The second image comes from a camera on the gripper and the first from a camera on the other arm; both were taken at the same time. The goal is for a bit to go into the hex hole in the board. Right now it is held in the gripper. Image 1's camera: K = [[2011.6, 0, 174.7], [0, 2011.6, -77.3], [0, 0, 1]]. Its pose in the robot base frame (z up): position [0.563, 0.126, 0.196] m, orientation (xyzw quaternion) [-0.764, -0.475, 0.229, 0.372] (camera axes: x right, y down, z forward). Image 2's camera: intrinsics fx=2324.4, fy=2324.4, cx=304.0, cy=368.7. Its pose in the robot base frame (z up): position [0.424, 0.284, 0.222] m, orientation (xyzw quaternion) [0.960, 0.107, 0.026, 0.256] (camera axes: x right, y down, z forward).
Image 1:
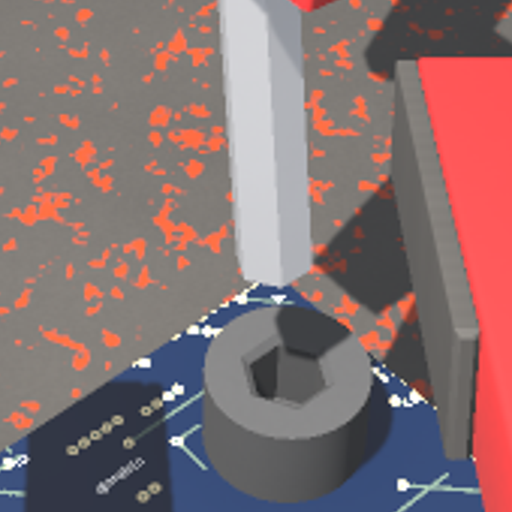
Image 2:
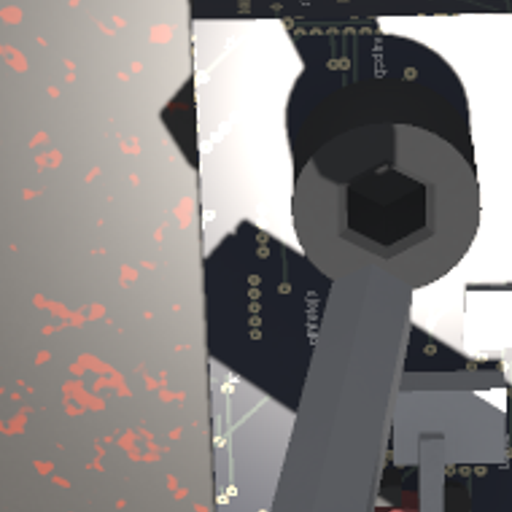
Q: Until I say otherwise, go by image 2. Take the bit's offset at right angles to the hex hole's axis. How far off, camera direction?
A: 1.1 mm too far from the camera.
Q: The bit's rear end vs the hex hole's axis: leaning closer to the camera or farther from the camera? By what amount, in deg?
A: closer, 1 deg
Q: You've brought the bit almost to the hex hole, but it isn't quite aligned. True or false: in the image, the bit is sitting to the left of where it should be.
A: True
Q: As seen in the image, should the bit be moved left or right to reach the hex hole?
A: Right
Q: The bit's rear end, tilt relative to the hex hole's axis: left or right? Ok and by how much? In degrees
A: left, 7 deg
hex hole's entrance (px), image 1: [287, 370]
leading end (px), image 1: [274, 264]
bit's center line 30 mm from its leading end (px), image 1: [259, 11]
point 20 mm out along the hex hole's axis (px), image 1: [296, 234]
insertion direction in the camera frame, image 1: [0.00, 0.79, 0.62]
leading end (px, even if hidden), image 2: [372, 301]
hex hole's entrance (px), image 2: [386, 210]
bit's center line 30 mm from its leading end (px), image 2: [328, 490]
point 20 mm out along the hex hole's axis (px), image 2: [392, 316]
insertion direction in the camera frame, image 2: [0.01, -0.50, 0.87]
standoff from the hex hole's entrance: 15.2 mm
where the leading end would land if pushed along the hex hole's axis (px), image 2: [369, 222]
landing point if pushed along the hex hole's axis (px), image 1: [269, 366]
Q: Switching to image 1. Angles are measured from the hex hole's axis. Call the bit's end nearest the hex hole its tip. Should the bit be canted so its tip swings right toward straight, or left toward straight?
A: Left
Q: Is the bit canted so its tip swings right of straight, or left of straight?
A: Right
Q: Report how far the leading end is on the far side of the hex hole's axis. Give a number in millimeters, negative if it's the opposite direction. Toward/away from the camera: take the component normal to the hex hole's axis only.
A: 0.3
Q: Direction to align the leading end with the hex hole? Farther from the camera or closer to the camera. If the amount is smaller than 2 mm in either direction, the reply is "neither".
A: neither
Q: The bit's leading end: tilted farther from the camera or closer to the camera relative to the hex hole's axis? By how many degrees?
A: closer, 6 deg
